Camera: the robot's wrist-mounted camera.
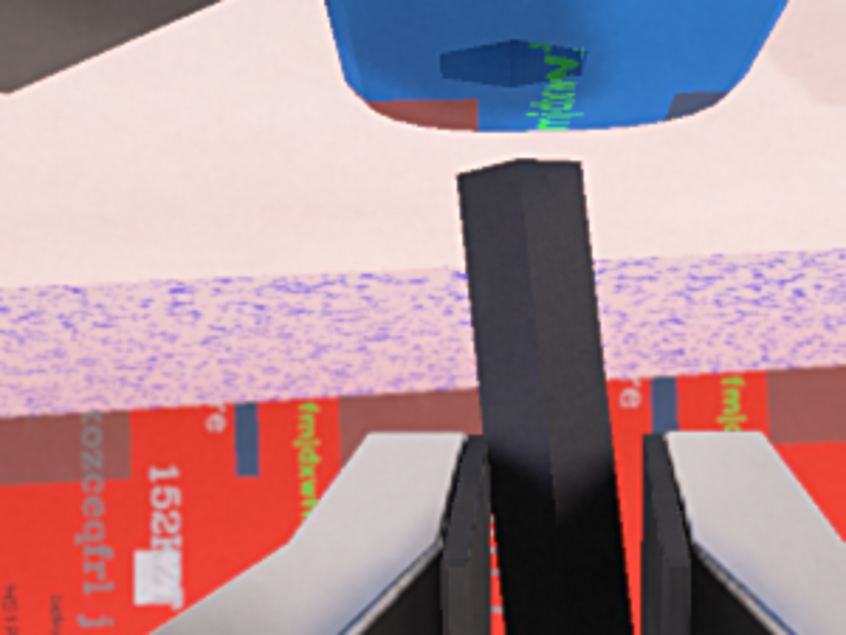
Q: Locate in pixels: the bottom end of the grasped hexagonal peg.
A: (519, 176)
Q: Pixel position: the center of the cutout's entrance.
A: (512, 64)
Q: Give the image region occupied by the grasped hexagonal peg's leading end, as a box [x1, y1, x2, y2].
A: [456, 158, 582, 192]
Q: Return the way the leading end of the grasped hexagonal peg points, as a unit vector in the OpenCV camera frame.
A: [-0.11, -0.99, 0.08]
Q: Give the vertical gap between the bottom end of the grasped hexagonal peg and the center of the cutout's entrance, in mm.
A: 7.7 mm
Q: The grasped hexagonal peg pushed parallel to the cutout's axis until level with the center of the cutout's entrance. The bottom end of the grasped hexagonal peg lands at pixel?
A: (515, 67)
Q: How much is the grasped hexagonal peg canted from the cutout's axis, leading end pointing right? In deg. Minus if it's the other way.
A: -4
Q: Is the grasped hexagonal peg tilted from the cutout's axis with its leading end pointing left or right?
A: left
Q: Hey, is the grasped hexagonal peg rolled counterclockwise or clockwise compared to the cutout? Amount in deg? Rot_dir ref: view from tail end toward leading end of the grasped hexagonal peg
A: counterclockwise, 3°
